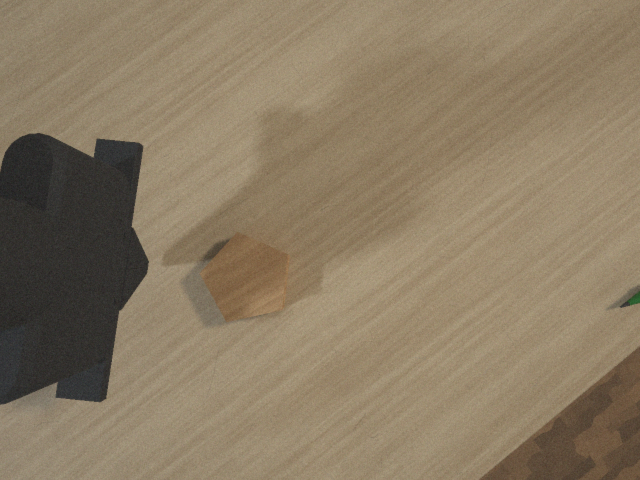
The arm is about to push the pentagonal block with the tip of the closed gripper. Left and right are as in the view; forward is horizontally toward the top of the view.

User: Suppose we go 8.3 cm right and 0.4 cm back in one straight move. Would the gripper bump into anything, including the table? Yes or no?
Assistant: Yes
